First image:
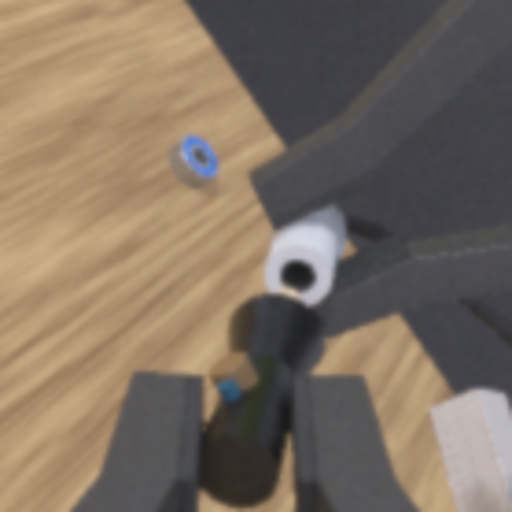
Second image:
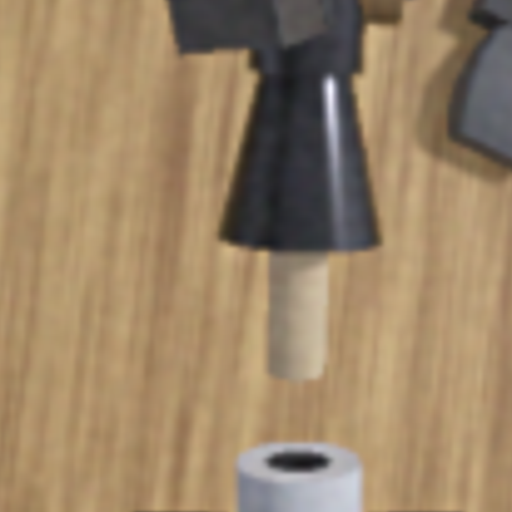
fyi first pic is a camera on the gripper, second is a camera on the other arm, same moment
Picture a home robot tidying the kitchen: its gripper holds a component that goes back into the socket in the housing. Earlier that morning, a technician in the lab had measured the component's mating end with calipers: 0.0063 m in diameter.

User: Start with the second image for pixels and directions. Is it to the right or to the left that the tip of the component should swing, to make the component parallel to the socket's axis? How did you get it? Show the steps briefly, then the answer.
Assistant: Tip at (294, 372)
30 mm back along its center line: (304, 90)
If it were straight, that would be at (294, 90)
The difference has a component of 10.5 px to the right
At about 9.88 px/mm, that's 10.5 / 9.88 = 1.1 mm
Its rear end leans asin(1.1 / 30) = 2° that way, so its tip points to the left
Answer: right

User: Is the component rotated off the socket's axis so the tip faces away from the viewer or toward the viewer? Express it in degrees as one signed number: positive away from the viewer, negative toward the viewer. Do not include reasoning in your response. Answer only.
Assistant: 1

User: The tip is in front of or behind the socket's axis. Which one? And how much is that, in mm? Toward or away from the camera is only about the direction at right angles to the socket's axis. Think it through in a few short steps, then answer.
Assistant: The second image: tip at (294, 372), socket at (298, 461)
The first image: tip at (286, 302), socket at (298, 276)
Let g be the gap along the axis, d the offset away from the second image's camera, and s the offset to the right in the second image
s ≈ -0.4 mm
In the second image it looks 9.6 mm out along the axis: 0.94 g + 0.33 d = 9.6
In the first image it looks -0.8 mm across the axis (right is positive): -0.79 d - 0.61 s = -0.8
Solving: g = 9.7 mm, d = 1.3 mm
Answer: behind, 1.3 mm
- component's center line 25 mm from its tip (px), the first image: (267, 367)
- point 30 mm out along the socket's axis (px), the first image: (278, 353)
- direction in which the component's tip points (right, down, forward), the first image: [0.18, -0.38, 0.91]
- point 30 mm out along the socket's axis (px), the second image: (298, 186)
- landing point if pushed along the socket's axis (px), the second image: (294, 457)
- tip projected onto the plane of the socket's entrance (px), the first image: (292, 280)
